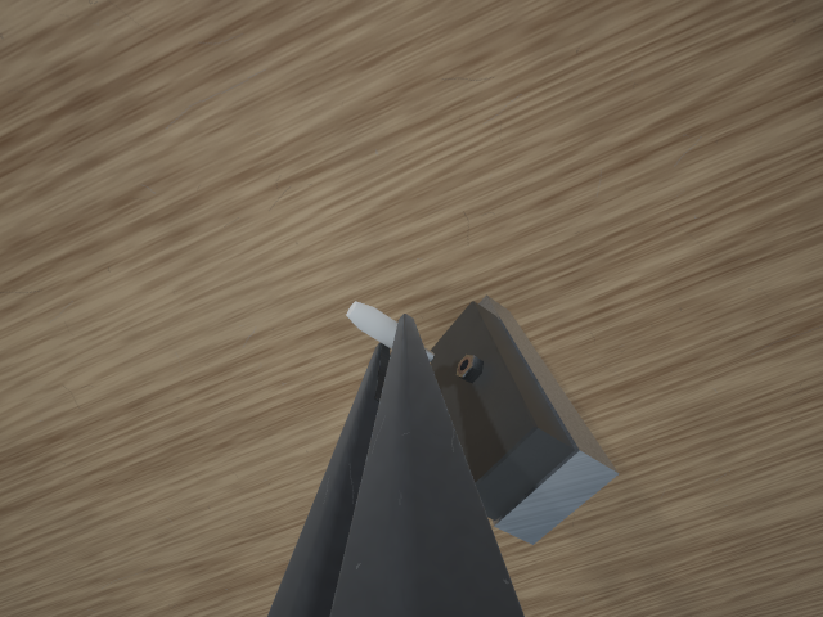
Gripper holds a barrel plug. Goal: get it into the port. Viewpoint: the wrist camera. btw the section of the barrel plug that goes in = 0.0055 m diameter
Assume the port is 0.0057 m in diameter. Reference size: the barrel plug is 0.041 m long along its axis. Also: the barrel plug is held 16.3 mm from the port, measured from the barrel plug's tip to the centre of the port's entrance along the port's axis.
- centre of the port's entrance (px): (464, 365)
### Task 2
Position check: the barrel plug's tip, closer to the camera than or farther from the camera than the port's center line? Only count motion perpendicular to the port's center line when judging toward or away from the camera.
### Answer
closer
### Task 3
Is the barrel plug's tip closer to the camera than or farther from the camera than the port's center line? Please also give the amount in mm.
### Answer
closer, 2 mm
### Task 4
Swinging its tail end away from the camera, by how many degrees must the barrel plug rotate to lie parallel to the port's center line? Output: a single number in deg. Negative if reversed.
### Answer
3
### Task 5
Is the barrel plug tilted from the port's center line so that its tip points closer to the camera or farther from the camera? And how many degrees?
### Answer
farther, 3 deg
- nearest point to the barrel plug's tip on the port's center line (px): (435, 347)
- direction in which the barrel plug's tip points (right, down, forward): [0.78, 0.52, 0.35]
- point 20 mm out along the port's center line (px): (428, 343)
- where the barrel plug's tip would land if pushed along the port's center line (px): (460, 376)
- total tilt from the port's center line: 3 deg
